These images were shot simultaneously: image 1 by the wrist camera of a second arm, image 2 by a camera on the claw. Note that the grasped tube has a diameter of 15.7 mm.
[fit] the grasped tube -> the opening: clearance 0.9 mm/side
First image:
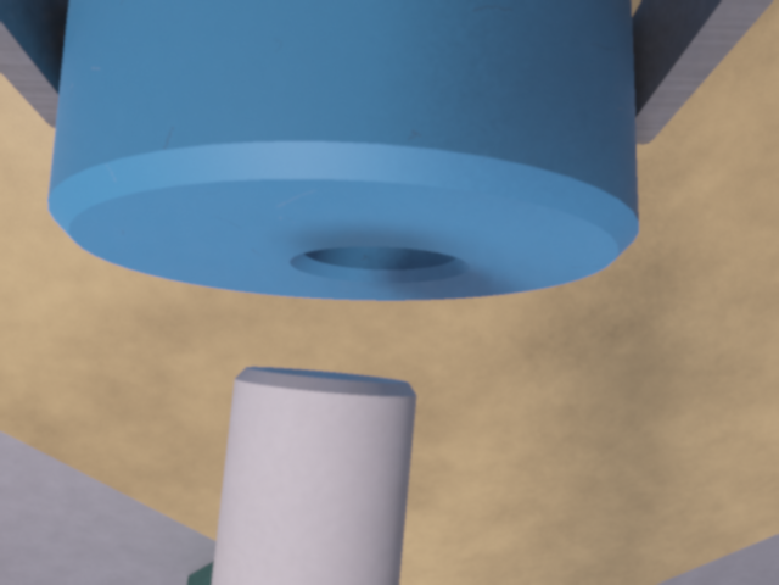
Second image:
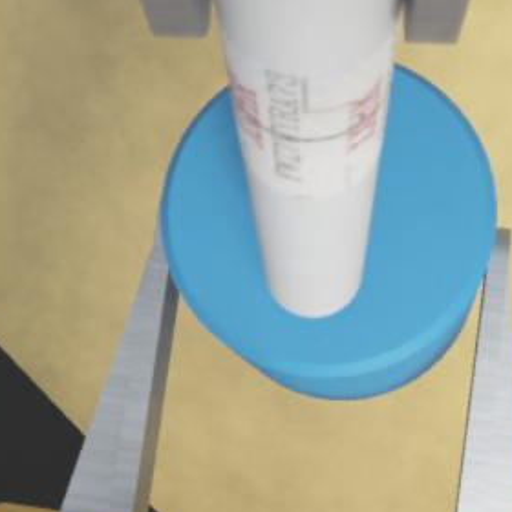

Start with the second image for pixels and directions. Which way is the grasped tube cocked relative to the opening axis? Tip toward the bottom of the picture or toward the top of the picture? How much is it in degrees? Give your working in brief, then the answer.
Tip at [313, 271]
50 mm back along its center line: [311, 153]
If it were straight, that would be at [276, 184]
The difference has a component of 30.5 px toward the top of the picture
At about 8.34 px/mm, that's 30.5 / 8.34 = 3.7 mm
Its tail end leans asin(3.7 / 50) = 4° that way, so its tip points toward the bottom of the picture
So: Down, 4°
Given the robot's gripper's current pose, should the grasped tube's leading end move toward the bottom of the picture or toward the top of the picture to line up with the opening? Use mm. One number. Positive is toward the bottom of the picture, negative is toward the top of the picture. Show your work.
Tip at [313, 271], opening at [308, 191]
Gap along the axis ≈ 13.0 mm
Pushed straight in, it lands at [319, 286]
Its miss has a component of 95.7 px toward the bottom of the picture
Scale that way ≈ 5.54 px/mm
Offset = 95.7 / 5.54 = 17.3 mm
So: -17.3
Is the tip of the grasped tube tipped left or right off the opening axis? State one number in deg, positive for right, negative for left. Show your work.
Tip at [313, 271]
50 mm back along its center line: [311, 153]
If it were straight, that would be at [276, 184]
The difference has a component of 34.7 px right
At about 8.65 px/mm, that's 34.7 / 8.65 = 4.0 mm
Its tail end leans asin(4.0 / 50) = 5° that way, so its tip points left
So: -5
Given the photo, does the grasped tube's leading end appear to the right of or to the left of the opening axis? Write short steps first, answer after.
Tip at [313, 271], opening at [308, 191]
Gap along the axis ≈ 13.0 mm
Pushed straight in, it lands at [319, 286]
Its miss has a component of 11.3 px right
Scale that way ≈ 5.67 px/mm
Offset = 11.3 / 5.67 = 2.0 mm
So: Right
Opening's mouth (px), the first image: [379, 267]
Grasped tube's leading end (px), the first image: [327, 374]
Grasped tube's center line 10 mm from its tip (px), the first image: [315, 492]
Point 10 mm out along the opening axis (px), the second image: [303, 174]
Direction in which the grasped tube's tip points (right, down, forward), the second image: [-0.01, 0.27, 0.96]
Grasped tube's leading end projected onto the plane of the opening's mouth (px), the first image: [333, 228]
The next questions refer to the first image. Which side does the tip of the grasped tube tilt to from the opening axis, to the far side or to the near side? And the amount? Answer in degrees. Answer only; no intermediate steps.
Near side, 5°
